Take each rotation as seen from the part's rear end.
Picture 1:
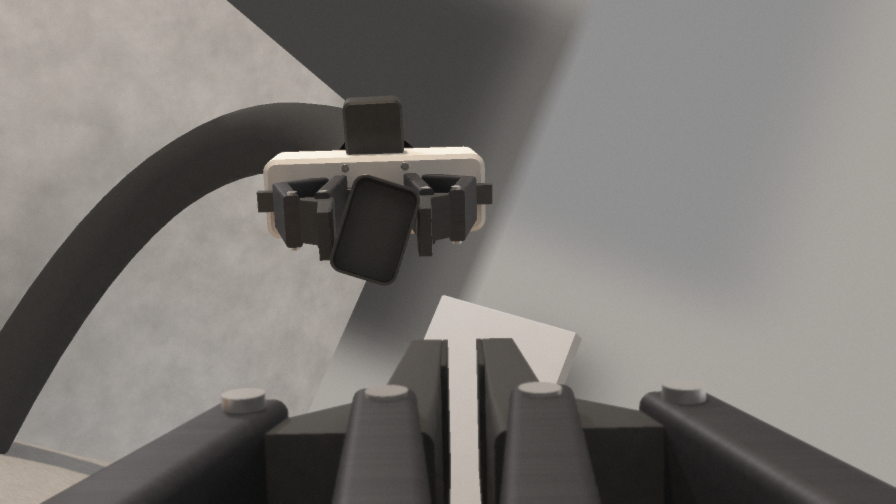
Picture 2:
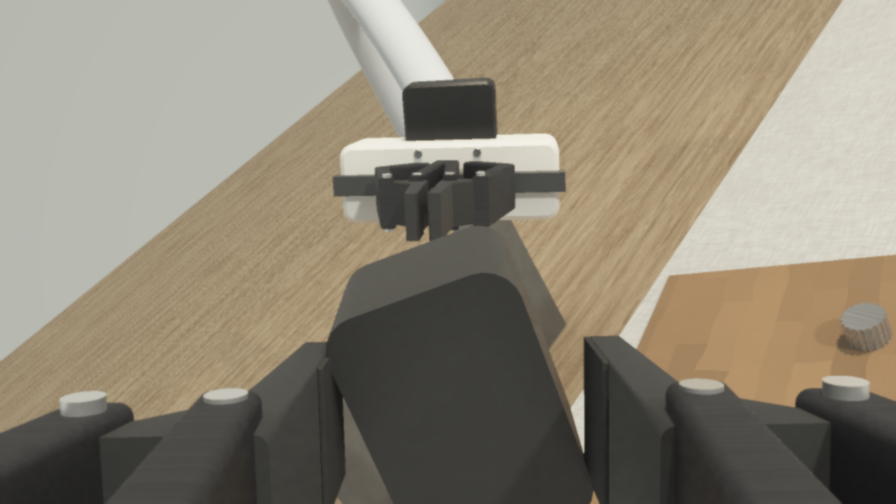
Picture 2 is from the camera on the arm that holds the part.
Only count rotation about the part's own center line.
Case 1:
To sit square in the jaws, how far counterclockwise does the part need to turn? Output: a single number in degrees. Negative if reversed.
-20

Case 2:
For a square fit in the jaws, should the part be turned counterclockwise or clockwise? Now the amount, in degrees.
20° clockwise
